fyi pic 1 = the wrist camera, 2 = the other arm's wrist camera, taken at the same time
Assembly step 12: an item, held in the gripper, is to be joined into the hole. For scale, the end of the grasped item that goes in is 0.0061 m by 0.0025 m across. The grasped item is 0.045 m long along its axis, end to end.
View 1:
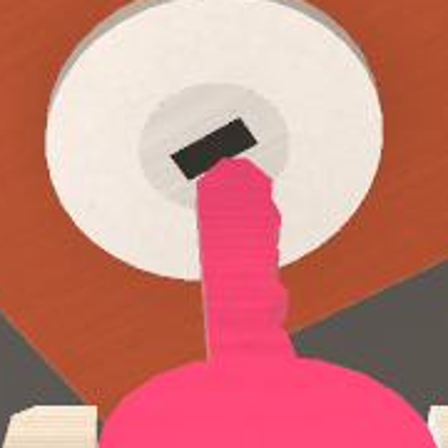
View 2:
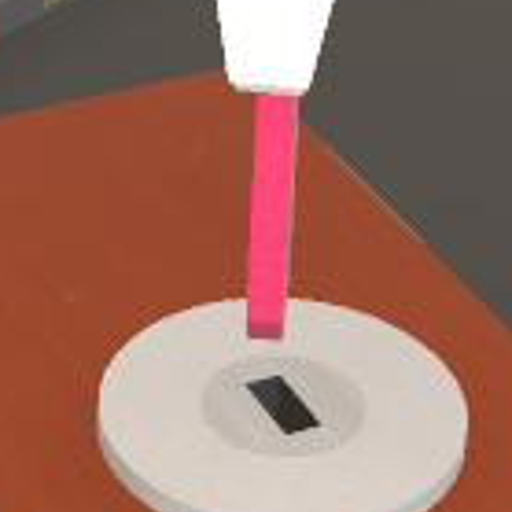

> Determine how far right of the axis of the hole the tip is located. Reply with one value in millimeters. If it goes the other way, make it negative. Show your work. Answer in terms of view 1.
Tip at [234, 171], hole at [213, 149]
Gap along the axis ≈ 5.5 mm
Pushed straight in, it lands at [230, 131]
Its miss has a component of 18.3 px right
Scale that way ≈ 12.5 px/mm
Offset = 18.3 / 12.5 = 1.5 mm
So: 1.5
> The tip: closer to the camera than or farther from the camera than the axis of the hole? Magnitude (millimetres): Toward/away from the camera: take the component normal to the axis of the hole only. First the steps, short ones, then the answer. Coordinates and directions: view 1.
View 1: tip at [234, 171], hole at [213, 149]
View 2: tip at [265, 332], hole at [282, 404]
Let g be the gap along the axis, d the offset away from view 1's camera, and s the offset to the right in view 1
s ≈ 1.5 mm
In view 1 it looks 1.8 mm out along the axis: 0.57 g + 0.82 d - 0.01 s = 1.8
In view 2 it looks 5.1 mm out along the axis: 0.79 g + 0.04 d + 0.61 s = 5.1
Solving: g = 5.4 mm, d = -1.5 mm
So: 1.5 mm closer
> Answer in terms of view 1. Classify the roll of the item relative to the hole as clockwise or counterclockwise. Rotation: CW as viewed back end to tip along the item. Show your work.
Across its tip, its midline runs from [222, 171] to [245, 171]
Matched to the hole, that would run from [223, 177] to [244, 166]
So it's rolled about 33° clockwise
So: Clockwise
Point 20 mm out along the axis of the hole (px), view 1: [224, 311]
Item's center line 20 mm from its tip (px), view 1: [252, 341]
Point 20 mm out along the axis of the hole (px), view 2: [301, 174]
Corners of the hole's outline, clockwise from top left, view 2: [243, 384], [279, 374], [322, 425], [286, 436]
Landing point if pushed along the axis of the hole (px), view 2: [261, 391]
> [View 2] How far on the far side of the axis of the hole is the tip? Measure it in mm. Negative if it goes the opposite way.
1.4
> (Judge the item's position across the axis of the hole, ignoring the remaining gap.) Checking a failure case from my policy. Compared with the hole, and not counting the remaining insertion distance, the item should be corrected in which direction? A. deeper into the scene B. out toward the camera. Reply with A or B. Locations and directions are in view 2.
B
